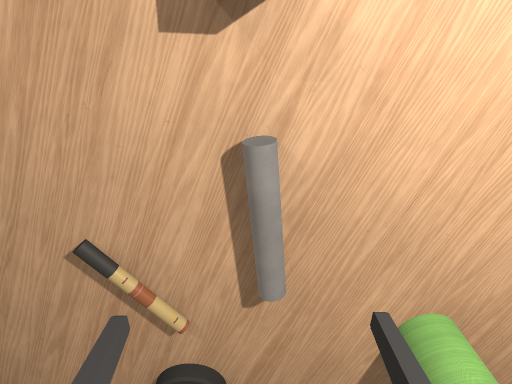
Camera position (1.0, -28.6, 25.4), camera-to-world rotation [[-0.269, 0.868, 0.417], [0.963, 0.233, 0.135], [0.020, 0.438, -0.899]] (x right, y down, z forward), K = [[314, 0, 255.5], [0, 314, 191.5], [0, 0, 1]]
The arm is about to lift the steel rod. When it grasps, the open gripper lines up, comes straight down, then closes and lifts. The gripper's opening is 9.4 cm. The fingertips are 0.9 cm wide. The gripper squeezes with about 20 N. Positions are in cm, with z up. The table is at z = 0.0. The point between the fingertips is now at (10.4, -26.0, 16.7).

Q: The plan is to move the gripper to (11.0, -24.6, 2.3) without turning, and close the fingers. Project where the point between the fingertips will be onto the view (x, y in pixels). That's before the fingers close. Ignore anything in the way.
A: (264, 185)

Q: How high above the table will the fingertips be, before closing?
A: 2.3 cm

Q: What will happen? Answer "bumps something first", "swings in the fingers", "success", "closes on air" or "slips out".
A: slips out

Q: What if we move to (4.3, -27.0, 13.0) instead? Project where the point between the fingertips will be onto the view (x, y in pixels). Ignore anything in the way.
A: (268, 138)

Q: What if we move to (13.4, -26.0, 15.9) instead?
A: (233, 353)

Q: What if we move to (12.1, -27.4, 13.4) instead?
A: (215, 285)

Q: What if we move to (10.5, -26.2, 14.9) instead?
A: (246, 288)
